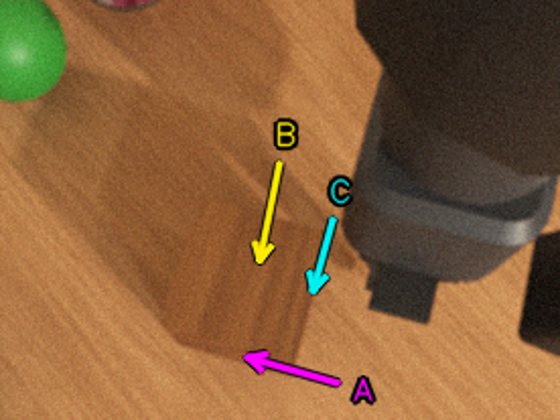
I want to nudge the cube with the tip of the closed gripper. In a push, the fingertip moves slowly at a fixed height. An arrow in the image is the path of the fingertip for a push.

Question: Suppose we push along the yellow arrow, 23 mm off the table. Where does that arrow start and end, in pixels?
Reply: From (279, 163) to (259, 260)

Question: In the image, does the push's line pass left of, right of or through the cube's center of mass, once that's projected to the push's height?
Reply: Through it

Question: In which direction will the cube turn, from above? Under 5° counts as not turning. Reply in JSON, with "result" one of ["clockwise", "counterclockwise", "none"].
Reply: {"result": "none"}
